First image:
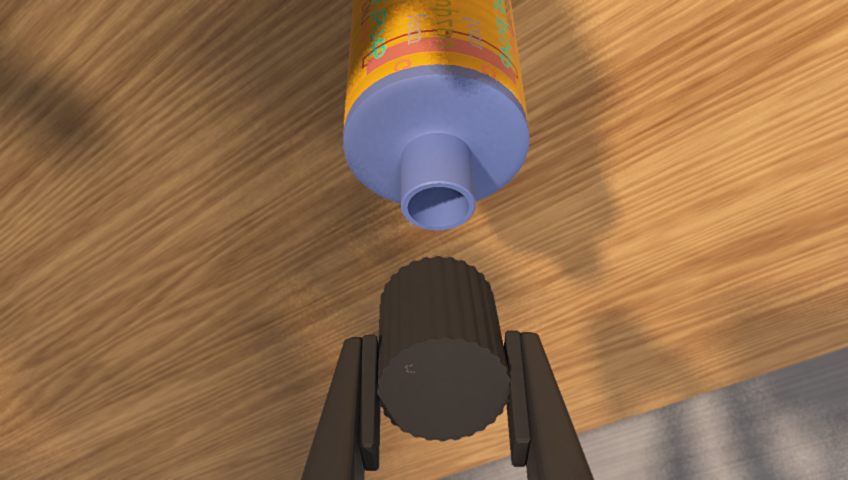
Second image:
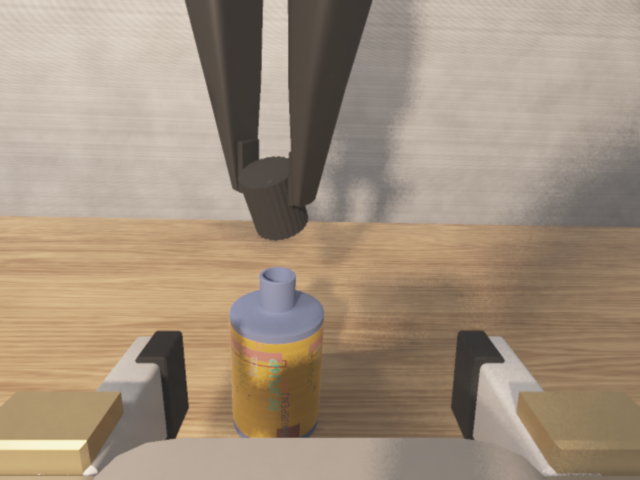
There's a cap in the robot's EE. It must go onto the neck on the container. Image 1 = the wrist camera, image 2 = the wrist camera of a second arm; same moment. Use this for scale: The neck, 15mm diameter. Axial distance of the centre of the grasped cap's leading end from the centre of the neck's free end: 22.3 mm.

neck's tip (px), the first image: [438, 207]
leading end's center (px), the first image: [437, 305]
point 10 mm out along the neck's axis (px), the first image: [439, 247]
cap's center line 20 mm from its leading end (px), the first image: [442, 375]
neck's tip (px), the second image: [277, 274]
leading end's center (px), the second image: [282, 223]
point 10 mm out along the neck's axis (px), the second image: [277, 252]
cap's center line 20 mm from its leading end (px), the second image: [269, 180]
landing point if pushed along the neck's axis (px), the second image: [281, 273]
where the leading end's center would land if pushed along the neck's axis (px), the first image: [434, 212]

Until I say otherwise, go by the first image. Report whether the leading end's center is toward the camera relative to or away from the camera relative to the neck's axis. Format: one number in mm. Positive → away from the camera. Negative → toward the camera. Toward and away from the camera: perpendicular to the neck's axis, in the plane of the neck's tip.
1.6

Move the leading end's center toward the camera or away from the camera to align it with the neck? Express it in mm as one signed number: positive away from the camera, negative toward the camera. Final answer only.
-1.6

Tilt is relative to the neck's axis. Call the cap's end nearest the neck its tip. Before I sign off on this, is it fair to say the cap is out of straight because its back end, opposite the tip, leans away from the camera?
No

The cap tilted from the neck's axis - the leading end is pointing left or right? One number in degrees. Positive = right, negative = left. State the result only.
-2

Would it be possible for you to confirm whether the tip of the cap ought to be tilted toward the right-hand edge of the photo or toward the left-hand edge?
It ought to be tilted toward the right-hand edge.
